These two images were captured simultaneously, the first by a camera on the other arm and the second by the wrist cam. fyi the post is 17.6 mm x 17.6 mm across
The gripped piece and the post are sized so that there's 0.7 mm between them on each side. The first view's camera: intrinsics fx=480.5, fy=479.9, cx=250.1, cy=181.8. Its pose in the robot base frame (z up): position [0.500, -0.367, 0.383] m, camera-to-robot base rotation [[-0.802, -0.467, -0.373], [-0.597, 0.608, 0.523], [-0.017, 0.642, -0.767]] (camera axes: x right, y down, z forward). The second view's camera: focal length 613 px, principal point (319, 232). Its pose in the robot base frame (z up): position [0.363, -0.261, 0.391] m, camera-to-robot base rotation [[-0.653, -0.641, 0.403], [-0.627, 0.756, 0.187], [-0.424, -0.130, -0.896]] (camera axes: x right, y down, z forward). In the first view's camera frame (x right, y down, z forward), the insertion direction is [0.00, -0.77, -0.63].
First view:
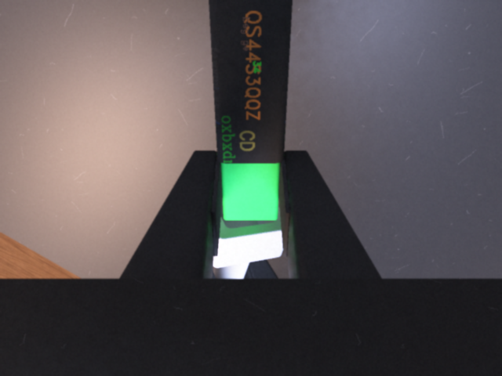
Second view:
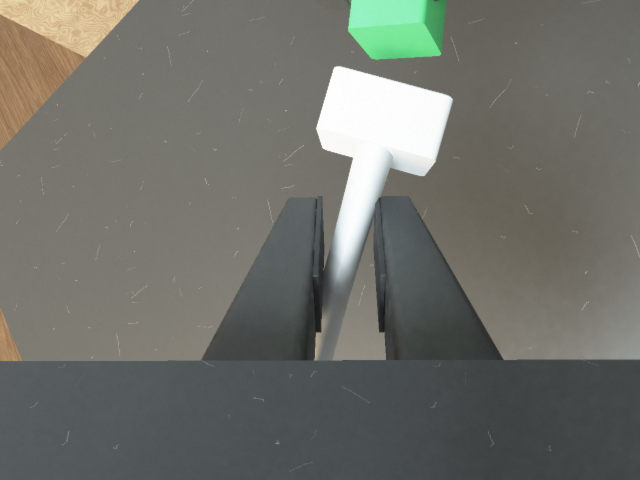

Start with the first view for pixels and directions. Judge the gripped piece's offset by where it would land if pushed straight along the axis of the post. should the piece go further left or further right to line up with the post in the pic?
further right
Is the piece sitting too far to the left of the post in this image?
Yes
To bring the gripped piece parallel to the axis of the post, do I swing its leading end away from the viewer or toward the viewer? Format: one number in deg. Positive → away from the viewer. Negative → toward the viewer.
0
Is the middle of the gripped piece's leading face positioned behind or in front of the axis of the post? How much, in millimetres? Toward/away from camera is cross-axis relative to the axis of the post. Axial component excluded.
8.4 mm behind
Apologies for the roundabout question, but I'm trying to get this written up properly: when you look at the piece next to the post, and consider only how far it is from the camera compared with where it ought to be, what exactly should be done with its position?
Move it closer to the camera
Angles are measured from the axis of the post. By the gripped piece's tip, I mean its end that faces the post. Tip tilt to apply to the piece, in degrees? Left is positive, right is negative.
+10°
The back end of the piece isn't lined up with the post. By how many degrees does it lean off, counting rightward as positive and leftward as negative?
-10°
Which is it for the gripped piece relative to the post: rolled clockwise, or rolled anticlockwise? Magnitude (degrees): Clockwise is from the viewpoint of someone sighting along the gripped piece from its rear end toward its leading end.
21° clockwise
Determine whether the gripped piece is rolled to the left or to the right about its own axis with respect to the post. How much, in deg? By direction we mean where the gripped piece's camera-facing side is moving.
21° right
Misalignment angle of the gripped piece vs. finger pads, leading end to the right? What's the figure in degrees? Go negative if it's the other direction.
+17
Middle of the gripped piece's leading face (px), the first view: (243, 207)
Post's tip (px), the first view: (250, 202)
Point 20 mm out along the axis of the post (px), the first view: (250, 243)
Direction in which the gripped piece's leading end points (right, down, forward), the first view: [0.18, -0.76, -0.62]
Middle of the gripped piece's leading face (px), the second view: (390, 96)
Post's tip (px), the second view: (395, 42)
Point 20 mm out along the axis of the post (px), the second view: (386, 126)
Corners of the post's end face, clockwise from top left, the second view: (346, 28), (423, 22), (442, 55), (372, 59)
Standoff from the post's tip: 10.0 mm
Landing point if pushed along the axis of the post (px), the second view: (395, 57)
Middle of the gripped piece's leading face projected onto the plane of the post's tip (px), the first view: (242, 186)
